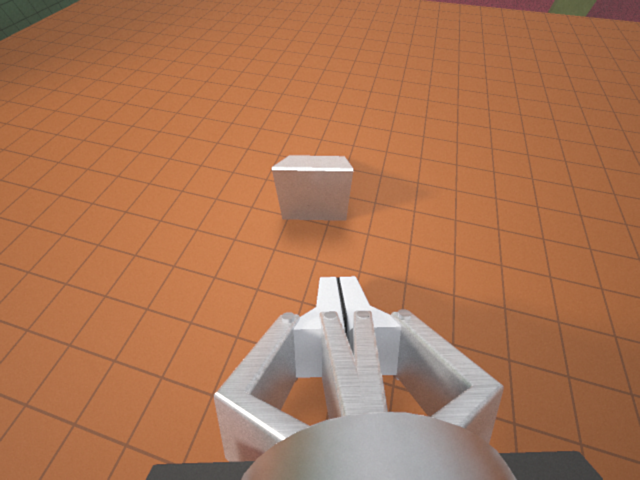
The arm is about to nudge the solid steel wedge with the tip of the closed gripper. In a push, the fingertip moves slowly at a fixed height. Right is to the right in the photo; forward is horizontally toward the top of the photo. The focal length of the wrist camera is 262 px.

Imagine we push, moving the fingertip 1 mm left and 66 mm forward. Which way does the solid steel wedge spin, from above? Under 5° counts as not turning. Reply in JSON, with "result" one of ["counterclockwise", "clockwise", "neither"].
{"result": "counterclockwise"}

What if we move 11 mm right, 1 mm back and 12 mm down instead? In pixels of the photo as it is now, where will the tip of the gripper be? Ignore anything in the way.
[356, 305]
